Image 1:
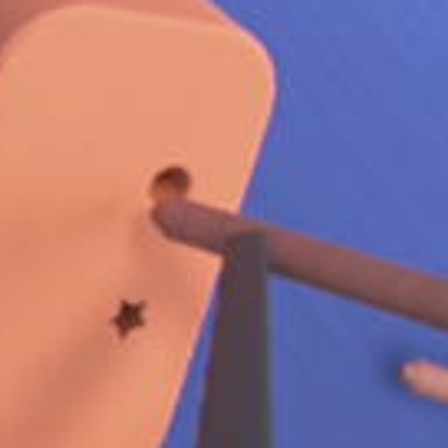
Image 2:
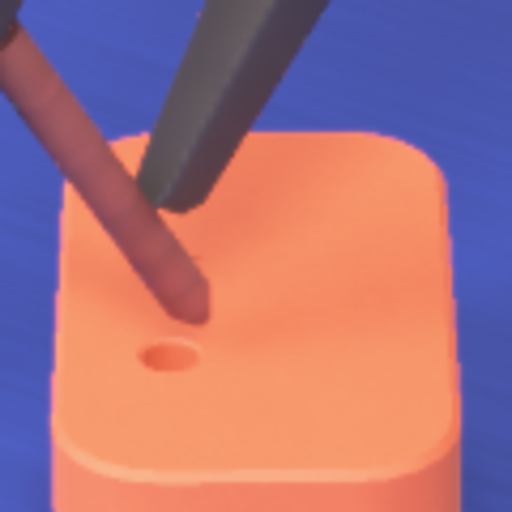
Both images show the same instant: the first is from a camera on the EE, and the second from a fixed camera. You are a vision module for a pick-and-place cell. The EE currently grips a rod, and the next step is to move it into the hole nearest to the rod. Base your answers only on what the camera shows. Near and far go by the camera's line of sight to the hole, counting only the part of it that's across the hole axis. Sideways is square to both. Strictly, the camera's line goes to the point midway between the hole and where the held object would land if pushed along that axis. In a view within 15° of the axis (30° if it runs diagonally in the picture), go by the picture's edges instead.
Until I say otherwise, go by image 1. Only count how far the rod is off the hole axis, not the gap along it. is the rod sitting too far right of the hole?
no
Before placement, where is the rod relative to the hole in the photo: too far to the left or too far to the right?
It's too far to the left.
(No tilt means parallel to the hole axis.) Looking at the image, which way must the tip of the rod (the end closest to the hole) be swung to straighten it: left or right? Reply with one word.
right
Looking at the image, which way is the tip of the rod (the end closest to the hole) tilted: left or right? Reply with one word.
left
